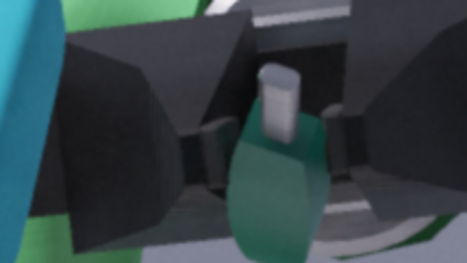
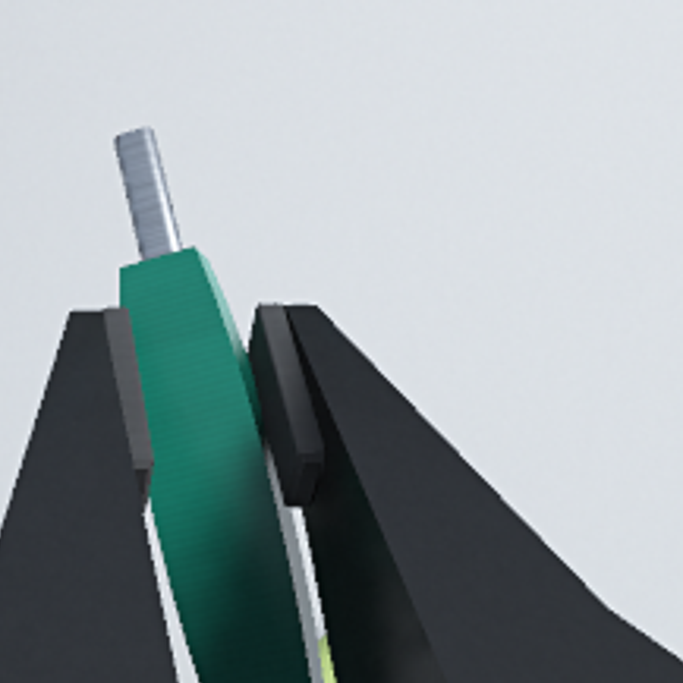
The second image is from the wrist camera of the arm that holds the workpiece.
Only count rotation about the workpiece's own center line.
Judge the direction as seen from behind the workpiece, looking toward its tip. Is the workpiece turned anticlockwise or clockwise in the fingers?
Anticlockwise
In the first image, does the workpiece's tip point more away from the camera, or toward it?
Toward
